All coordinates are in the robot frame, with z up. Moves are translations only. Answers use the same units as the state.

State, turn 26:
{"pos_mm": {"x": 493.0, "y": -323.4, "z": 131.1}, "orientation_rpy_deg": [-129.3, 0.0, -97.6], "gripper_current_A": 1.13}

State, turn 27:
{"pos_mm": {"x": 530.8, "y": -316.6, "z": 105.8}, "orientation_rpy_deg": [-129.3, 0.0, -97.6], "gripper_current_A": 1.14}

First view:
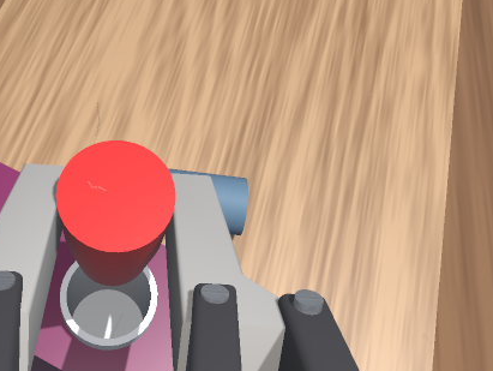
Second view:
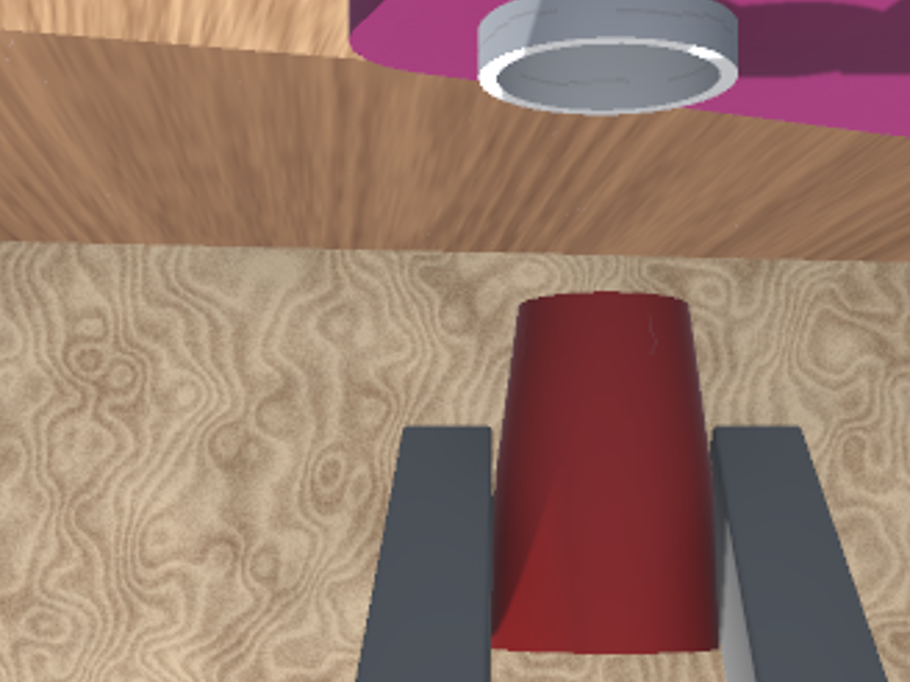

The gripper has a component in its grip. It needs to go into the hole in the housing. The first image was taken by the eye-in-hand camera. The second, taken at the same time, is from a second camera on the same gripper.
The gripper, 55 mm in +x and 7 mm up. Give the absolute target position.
{"x": 585.8, "y": -316.6, "z": 112.8}
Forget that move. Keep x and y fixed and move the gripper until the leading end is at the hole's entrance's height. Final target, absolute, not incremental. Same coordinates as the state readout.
{"x": 530.8, "y": -316.6, "z": 82.6}
